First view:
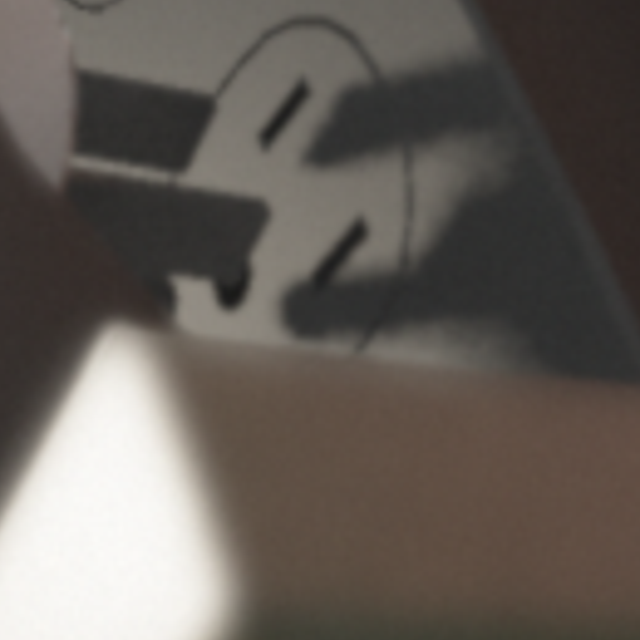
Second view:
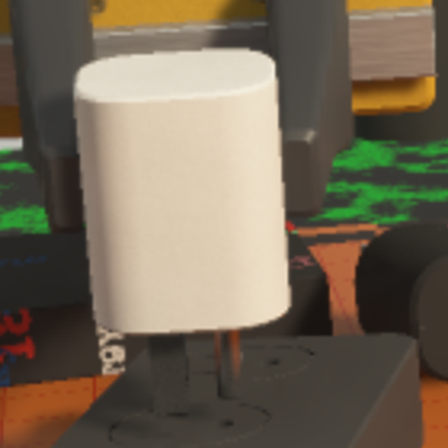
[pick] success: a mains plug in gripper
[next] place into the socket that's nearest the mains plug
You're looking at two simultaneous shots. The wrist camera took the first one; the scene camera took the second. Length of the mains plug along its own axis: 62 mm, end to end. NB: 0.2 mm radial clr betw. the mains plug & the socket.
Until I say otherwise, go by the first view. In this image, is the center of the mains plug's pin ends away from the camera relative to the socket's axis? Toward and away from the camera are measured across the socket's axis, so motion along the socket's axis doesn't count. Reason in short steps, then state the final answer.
The first view: tip at [198, 244], socket at [273, 228]
The second view: tip at [199, 398], socket at [188, 425]
Let g be the gap along the axis, d the offset away from the first view's camera, and s the offset downward in the first view
s ≈ 1.7 mm
In the first view it looks 5.2 mm out along the axis: 0.81 g + 0.59 d = 5.2
In the second view it looks 4.7 mm out along the axis: 0.96 g - 0.23 d + 0.15 s = 4.7
Solving: g = 5.1 mm, d = 1.8 mm
Final answer: Yes
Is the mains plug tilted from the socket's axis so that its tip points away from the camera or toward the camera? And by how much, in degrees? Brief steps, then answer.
If it were straight, the mains plug would be seen about 56° from end-on
It's seen about 63° from end-on
Its back end leans 63 - 56 = 7° away from the camera, so its tip points toward the camera
Final answer: 7° toward
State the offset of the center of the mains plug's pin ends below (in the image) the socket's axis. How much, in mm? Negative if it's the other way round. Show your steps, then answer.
Tip at [198, 244], socket at [273, 228]
Gap along the axis ≈ 5.0 mm
Pushed straight in, it lands at [255, 250]
Its miss has a component of 24.1 px down in the image
Scale that way ≈ 13.92 px/mm
Offset = 24.1 / 13.92 = 1.7 mm
Final answer: 1.7
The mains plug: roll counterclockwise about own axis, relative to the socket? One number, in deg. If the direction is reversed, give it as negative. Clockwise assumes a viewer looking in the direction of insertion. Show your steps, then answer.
Across its tip, its midline runs from [153, 331] to [245, 152]
Matched to the socket, that would run from [148, 312] to [252, 170]
So it's rolled about 13° counterclockwise
Final answer: 13
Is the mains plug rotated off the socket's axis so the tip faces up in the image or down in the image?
Down
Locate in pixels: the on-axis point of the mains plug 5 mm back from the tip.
[136, 234]
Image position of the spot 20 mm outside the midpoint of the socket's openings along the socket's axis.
[33, 200]
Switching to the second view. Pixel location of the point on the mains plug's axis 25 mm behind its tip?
[189, 271]
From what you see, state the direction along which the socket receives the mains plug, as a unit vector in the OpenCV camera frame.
[0.09, 0.95, 0.30]
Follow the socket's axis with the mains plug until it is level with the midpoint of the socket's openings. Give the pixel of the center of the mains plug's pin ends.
[202, 424]
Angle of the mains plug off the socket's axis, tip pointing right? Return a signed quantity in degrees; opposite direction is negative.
-1
